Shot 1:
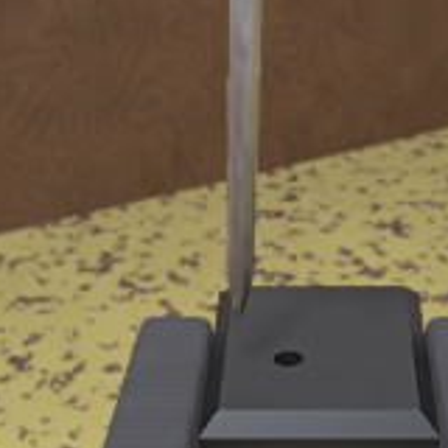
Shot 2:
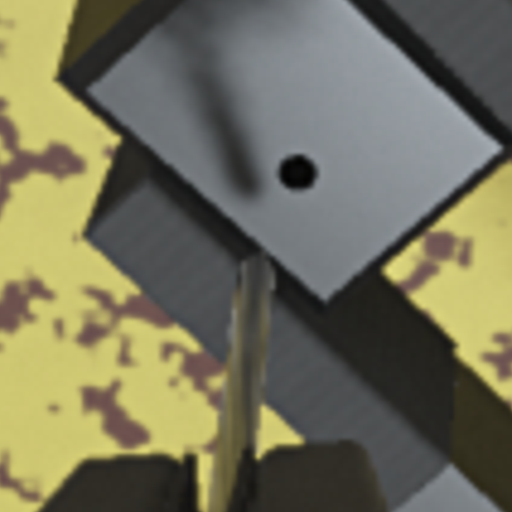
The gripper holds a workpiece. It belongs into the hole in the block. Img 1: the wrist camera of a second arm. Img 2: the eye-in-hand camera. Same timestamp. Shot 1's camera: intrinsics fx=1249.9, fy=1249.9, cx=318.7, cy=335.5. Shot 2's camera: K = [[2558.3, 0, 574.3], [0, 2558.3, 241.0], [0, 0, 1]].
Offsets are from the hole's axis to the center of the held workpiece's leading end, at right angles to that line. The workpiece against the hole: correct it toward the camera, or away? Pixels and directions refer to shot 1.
away
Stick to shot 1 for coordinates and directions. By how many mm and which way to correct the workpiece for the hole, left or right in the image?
6 mm right
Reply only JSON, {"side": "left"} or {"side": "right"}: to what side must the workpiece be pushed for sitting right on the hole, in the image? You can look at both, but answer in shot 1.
{"side": "right"}
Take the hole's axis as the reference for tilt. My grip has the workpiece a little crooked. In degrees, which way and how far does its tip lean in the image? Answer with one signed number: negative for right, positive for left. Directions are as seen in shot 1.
3°
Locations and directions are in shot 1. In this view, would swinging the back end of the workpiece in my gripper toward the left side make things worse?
No
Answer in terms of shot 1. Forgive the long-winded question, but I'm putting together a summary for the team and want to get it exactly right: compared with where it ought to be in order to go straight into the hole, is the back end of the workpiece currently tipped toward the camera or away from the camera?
Away
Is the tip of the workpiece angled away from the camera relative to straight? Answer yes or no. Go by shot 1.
no
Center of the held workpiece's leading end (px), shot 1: [239, 316]
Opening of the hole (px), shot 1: [288, 358]
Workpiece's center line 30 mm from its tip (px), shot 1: [244, 57]
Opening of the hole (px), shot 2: [297, 173]
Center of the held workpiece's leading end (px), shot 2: [259, 252]
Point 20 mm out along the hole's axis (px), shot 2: [291, 279]
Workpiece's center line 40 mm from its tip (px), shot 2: [233, 468]
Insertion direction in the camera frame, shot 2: [-0.07, -0.46, 0.88]
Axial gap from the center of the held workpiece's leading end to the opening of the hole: 6 mm
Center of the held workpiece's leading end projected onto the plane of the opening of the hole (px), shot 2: [262, 219]
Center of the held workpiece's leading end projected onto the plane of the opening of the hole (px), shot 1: [240, 363]
